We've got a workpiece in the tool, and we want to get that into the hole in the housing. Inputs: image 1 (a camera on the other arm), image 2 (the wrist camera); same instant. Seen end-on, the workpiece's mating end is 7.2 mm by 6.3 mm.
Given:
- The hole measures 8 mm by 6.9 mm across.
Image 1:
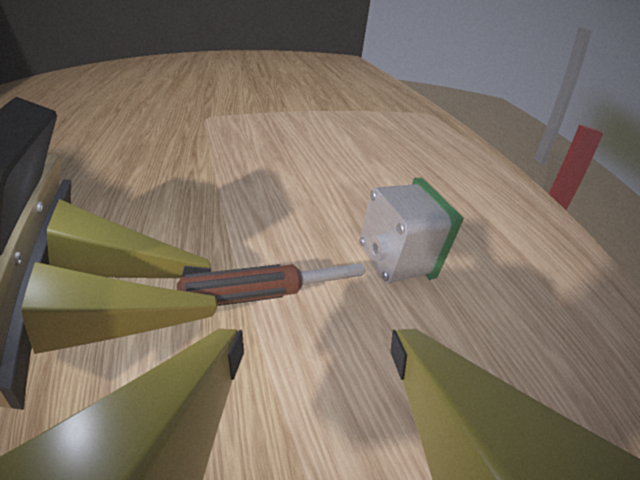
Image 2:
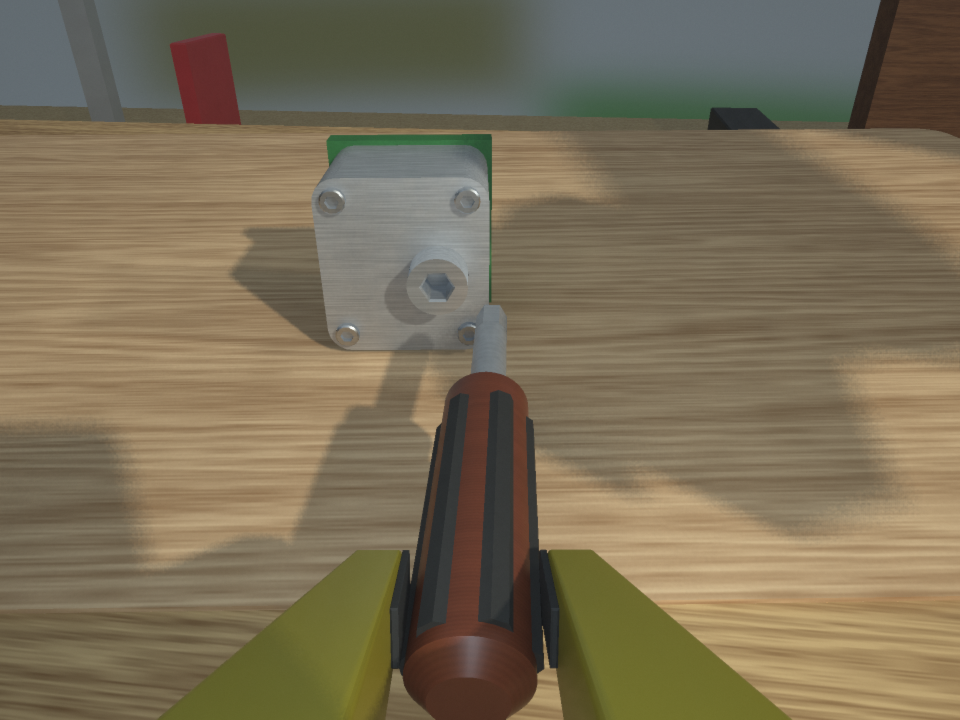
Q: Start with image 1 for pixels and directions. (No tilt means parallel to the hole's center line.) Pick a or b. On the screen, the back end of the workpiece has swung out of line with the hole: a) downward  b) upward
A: b
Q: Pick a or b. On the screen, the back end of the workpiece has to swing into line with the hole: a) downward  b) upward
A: a
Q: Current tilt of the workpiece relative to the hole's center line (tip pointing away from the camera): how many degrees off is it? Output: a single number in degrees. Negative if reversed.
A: -1.1
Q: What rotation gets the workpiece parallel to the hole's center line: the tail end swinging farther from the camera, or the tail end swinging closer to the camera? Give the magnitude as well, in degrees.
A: 1.1 degrees closer
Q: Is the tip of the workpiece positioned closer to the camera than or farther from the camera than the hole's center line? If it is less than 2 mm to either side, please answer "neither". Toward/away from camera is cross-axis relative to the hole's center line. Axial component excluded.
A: Closer
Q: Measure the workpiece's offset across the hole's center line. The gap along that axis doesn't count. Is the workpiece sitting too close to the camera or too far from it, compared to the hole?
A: Too close
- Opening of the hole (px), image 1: [374, 248]
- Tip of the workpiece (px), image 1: [362, 269]
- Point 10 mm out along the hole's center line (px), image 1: [360, 251]
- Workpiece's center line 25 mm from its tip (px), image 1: [319, 275]
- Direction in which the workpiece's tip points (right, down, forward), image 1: [0.95, -0.10, 0.31]
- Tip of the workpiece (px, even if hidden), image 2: [491, 316]
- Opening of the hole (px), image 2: [437, 287]
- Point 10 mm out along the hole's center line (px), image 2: [435, 305]
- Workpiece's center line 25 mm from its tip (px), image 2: [488, 369]
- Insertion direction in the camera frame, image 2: [-0.01, -0.51, 0.86]
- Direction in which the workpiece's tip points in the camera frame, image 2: [0.04, -0.50, 0.87]
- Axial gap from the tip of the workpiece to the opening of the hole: 14.8 mm
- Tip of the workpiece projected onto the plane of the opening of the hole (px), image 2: [490, 289]
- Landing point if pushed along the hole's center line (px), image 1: [385, 264]
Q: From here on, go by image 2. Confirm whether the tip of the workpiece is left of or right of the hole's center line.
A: Right
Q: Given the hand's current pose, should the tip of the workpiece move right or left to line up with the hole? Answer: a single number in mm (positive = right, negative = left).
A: -13.6
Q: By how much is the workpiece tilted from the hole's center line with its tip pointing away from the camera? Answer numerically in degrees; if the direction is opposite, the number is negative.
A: 0.9
